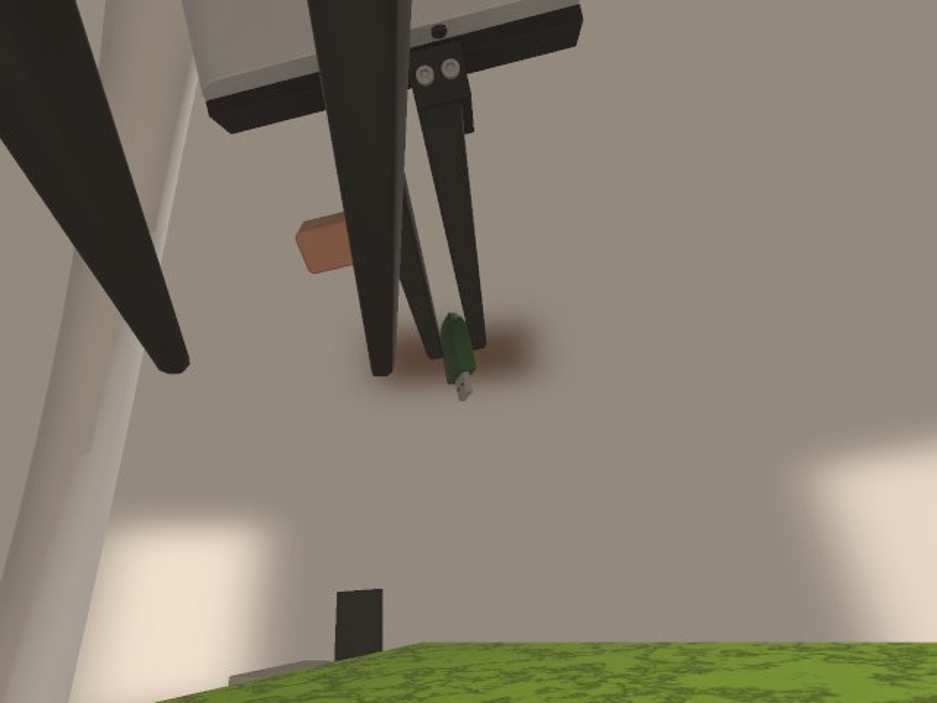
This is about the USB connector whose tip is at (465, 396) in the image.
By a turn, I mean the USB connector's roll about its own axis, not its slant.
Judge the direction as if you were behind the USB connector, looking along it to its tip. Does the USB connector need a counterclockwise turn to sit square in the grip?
No
